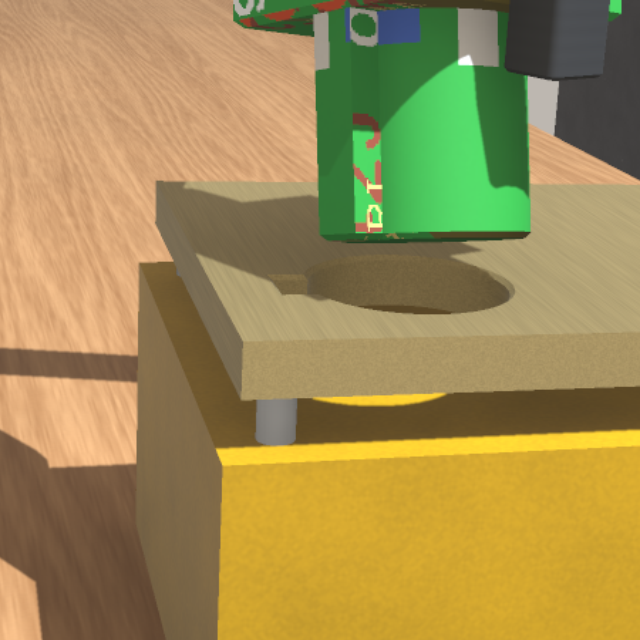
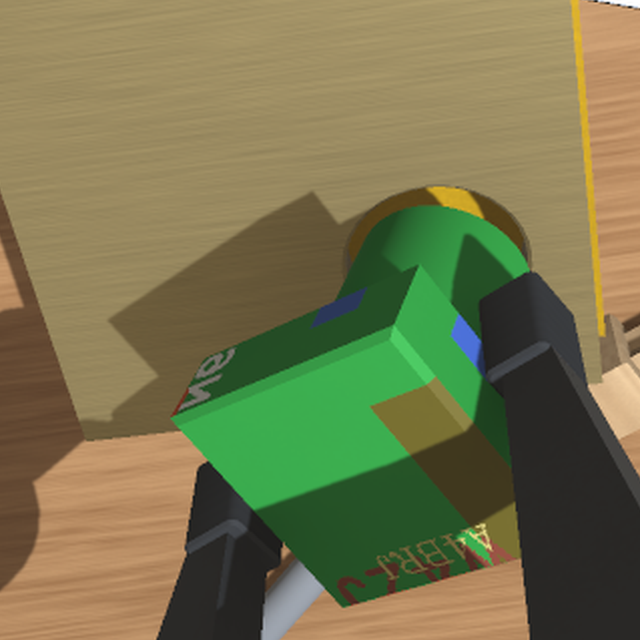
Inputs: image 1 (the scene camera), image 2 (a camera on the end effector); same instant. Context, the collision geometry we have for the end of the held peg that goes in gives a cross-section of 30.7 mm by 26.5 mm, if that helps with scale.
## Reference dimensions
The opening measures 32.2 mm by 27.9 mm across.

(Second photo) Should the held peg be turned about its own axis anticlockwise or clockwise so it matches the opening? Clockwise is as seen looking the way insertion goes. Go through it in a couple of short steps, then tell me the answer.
Across its leading end, its midline runs from (388, 203) to (500, 345)
Matched to the opening, that would run from (433, 194) to (457, 351)
So it's rolled about 29° anticlockwise
Final answer: Clockwise

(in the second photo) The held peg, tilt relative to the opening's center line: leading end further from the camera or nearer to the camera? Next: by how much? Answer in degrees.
Nearer, 2°

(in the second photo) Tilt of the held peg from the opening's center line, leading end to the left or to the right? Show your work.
Leading end at (446, 275)
30 mm back along its center line: (391, 415)
If it were straight, that would be at (456, 412)
The difference has a component of 64.9 px to the left
At about 7.69 px/mm, that's 64.9 / 7.69 = 8.4 mm
Its tail end leans asin(8.4 / 30) = 16° that way, so its leading end points to the right
Final answer: Right

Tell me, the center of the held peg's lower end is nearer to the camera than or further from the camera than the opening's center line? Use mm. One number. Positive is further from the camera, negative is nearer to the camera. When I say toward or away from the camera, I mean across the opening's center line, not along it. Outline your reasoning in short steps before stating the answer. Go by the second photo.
The second photo: leading end at (446, 275), opening at (436, 266)
The first photo: leading end at (433, 240), opening at (409, 282)
Let g be the gap along the axis, d the offset away from the second photo's camera, and s the offset to the right in the second photo
s ≈ 1.3 mm
In the second photo it looks 1.5 mm out along the axis: 0.58 g + 0.81 d = 1.5
In the first photo it looks 6.0 mm out along the axis: 0.96 g - 0.06 d - 0.27 s = 6.0
Solving: g = 6.4 mm, d = -2.8 mm
Final answer: -2.8
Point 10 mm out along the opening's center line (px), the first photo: (413, 211)
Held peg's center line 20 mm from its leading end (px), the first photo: (429, 92)
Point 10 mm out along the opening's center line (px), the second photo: (439, 305)
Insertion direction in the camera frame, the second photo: [0.00, -0.51, 0.86]
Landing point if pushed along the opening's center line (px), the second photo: (444, 251)
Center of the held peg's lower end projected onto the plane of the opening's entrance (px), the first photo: (430, 285)

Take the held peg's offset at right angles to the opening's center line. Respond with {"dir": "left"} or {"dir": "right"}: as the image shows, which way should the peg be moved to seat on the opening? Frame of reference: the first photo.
{"dir": "left"}

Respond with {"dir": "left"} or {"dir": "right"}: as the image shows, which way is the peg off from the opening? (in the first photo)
{"dir": "right"}
